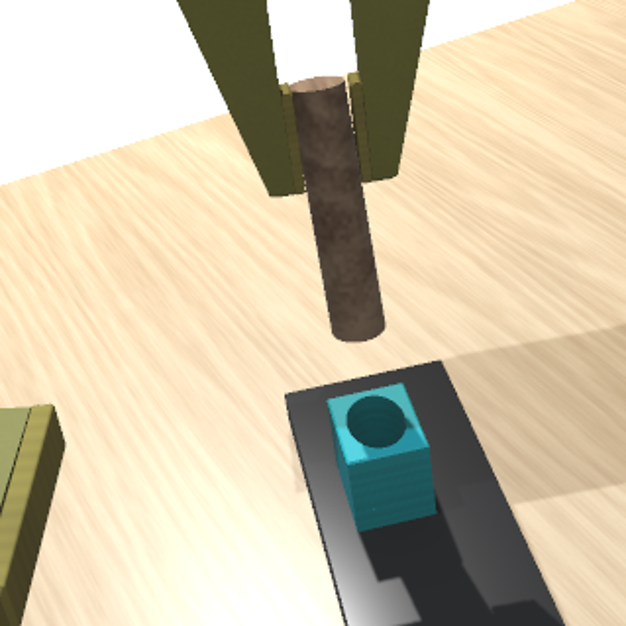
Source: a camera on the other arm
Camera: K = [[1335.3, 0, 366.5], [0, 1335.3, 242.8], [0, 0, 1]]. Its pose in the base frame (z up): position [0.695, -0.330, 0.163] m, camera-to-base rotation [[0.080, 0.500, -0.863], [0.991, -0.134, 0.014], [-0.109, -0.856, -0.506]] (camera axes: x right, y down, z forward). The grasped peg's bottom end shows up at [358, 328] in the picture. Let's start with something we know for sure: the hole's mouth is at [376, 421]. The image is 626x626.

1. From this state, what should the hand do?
Swing the grasped peg's rear end 2° right and 14° toward the camera, pivoting on its tip. Twist it 4° counterclockwise, as seen from its rear end. Move the grasped peg 1.0 mm right and 8.2 mm toward the camera. Then guide it straight in.
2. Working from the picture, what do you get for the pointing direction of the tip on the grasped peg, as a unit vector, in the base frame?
[0.24, 0.03, -0.97]
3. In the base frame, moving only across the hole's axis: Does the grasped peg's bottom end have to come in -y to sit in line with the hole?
No
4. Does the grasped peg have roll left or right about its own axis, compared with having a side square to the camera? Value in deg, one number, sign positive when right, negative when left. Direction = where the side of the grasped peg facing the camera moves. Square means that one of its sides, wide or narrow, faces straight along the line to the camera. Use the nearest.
+3
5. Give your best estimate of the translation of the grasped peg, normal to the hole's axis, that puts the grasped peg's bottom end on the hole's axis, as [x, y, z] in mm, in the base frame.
[8.2, 1.0, 0.0]
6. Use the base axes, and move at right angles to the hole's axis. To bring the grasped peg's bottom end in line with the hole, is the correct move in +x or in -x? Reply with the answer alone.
+x
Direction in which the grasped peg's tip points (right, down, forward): [0.16, 0.95, 0.28]
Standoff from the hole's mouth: 17.6 mm
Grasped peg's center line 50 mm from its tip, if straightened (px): [327, 102]
